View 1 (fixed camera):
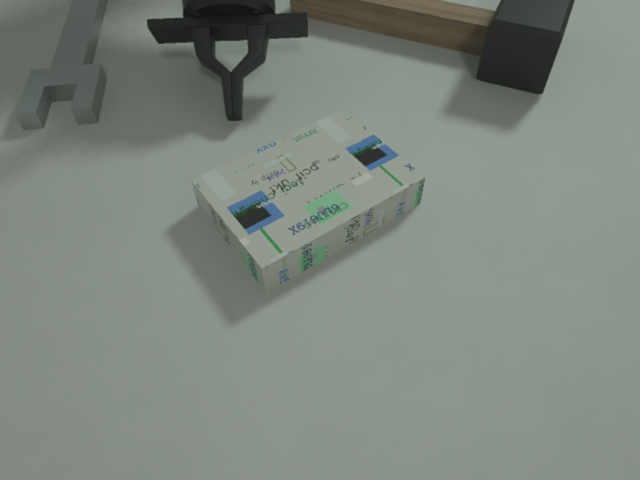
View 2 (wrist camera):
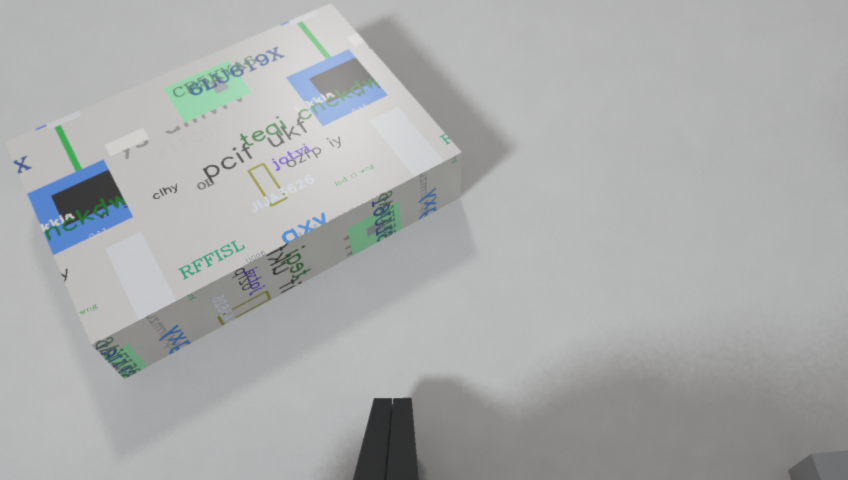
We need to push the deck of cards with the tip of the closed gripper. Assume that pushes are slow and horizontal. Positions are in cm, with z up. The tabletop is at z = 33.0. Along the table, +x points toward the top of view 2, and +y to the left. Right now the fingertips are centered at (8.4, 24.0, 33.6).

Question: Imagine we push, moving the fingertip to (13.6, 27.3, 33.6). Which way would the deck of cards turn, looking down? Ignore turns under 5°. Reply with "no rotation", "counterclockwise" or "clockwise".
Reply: no rotation
